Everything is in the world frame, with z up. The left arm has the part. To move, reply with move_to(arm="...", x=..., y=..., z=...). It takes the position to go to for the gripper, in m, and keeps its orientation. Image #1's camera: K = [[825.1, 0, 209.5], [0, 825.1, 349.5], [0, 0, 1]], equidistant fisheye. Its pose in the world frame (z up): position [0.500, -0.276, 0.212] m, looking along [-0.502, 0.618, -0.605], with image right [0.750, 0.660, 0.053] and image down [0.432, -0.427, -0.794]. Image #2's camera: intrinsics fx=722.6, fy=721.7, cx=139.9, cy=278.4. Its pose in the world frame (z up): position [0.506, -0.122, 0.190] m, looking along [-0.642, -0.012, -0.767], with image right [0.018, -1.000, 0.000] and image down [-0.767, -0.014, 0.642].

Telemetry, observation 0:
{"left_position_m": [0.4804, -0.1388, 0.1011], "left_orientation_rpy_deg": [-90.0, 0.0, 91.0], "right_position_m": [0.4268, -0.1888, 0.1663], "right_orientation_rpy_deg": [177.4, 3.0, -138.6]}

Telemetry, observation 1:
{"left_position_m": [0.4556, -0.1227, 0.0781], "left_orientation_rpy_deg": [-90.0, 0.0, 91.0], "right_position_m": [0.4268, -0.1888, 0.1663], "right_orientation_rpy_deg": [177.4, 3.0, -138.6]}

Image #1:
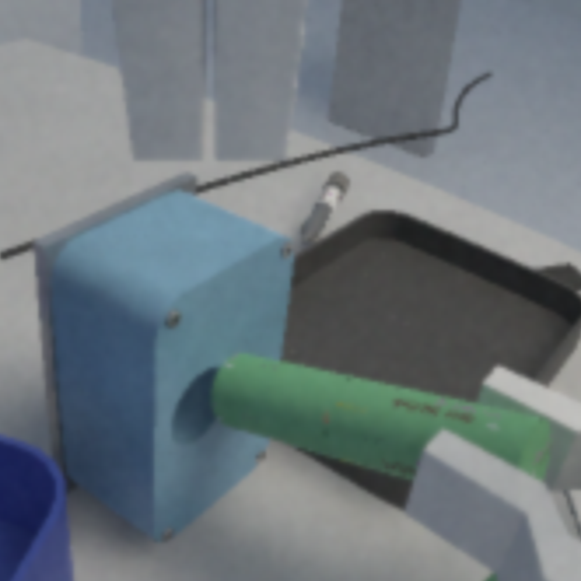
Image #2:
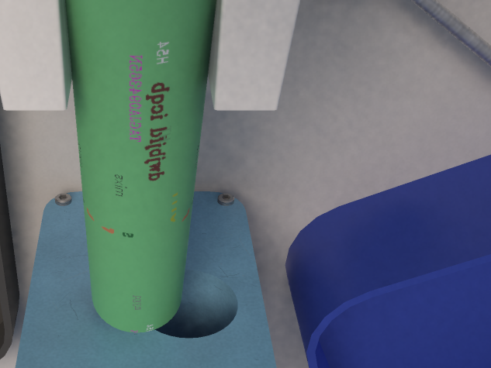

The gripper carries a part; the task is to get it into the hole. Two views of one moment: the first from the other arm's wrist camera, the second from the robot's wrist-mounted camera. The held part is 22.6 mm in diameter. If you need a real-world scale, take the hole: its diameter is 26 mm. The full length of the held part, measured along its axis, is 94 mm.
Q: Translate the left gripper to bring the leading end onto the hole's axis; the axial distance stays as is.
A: move_to(arm="left", x=0.4558, y=-0.1353, z=0.0775)
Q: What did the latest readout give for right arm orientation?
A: [177.4, 3.0, -138.6]
